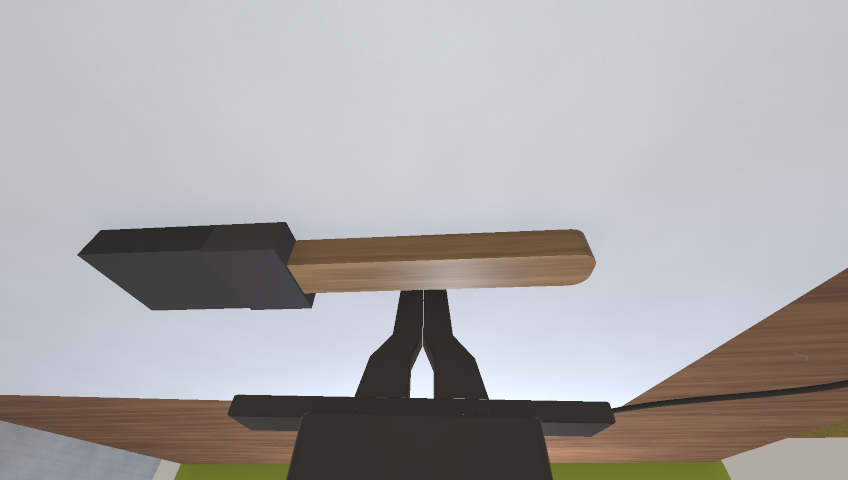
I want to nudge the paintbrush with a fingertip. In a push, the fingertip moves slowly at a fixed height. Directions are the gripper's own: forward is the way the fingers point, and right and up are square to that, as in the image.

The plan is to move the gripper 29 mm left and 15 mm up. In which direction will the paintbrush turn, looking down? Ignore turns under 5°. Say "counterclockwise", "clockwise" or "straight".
counterclockwise

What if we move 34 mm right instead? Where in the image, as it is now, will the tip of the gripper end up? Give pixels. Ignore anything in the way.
[505, 291]

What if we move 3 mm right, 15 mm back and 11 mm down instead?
[429, 334]
